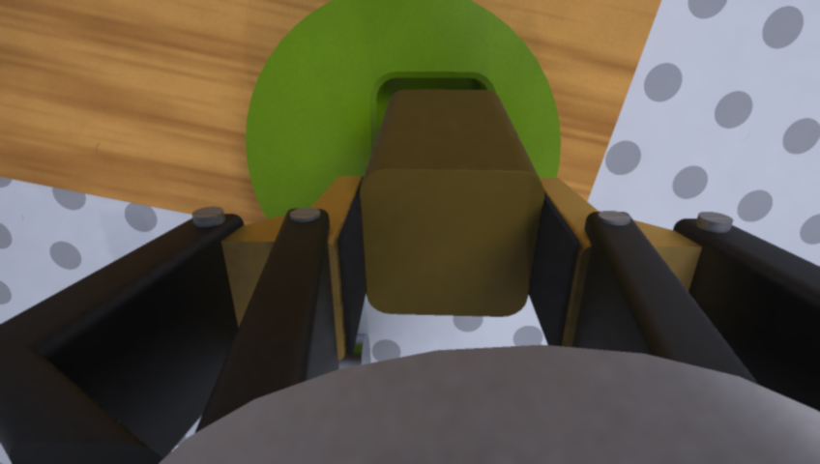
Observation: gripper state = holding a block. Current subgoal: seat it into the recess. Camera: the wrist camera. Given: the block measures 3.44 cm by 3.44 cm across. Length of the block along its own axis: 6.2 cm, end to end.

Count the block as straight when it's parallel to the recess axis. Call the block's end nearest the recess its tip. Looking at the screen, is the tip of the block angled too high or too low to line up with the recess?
Too high

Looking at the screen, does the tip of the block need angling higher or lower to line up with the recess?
Lower

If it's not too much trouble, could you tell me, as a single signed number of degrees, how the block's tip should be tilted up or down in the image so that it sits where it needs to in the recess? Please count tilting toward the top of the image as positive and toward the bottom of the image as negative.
-9°

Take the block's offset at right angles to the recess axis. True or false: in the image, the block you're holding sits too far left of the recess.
False

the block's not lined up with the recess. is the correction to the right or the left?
to the left
